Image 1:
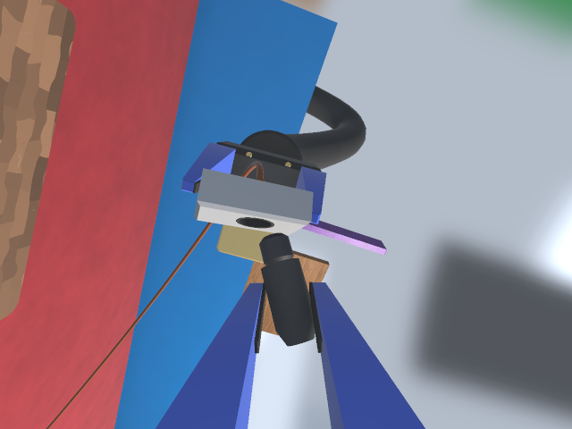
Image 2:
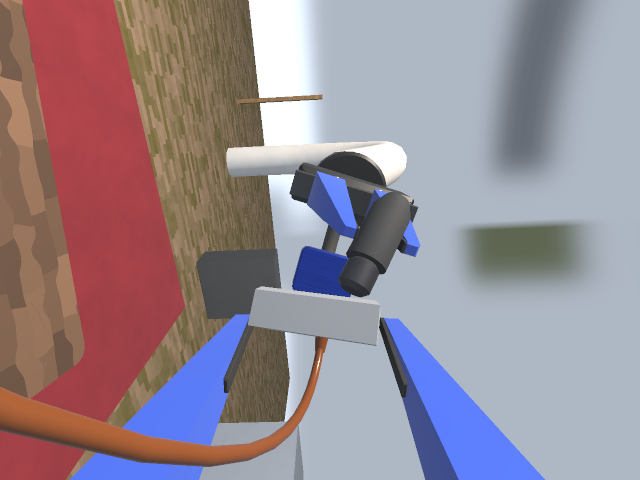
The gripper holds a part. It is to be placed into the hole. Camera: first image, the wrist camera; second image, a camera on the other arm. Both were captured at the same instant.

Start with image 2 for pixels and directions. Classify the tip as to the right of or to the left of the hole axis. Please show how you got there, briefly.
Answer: Tip at (351, 290), hole at (327, 298)
Gap along the axis ≈ 3.9 mm
Pushed straight in, it lands at (350, 300)
Its miss has a component of 22.9 px right
Scale that way ≈ 2.38 px/mm
Offset = 22.9 / 2.38 = 9.6 mm
Final answer: right
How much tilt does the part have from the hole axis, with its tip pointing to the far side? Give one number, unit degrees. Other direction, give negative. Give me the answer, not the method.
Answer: -6
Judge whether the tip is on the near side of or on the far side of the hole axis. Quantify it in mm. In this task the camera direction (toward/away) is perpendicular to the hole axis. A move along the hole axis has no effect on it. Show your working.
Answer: Tip at (351, 290), hole at (327, 298)
Gap along the axis ≈ 3.9 mm
Pushed straight in, it lands at (350, 300)
Its miss has a component of 1.9 px to the near side
Scale that way ≈ 0.31 px/mm
Offset = 1.9 / 0.31 = 6.1 mm
Final answer: near side, 6.1 mm
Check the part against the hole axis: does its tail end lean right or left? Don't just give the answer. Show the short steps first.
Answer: Tip at (351, 290)
30 mm back along its center line: (380, 232)
If it were straight, that would be at (359, 223)
The difference has a component of 22.8 px right
At about 2.27 px/mm, that's 22.8 / 2.27 = 10.0 mm
Its tail end leans asin(10.0 / 30) = 19° that way, so its tip points left
Final answer: right
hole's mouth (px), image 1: (255, 223)
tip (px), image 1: (272, 236)
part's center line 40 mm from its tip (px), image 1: (295, 321)
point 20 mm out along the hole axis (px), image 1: (249, 266)
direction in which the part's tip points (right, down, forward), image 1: [-0.26, -0.91, 0.33]
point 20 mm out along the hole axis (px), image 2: (333, 254)
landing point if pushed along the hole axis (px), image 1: (273, 228)
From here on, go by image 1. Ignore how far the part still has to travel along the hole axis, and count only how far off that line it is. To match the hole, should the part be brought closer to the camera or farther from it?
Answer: Closer
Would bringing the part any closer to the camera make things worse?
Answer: No
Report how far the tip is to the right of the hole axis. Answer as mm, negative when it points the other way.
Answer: 9.0
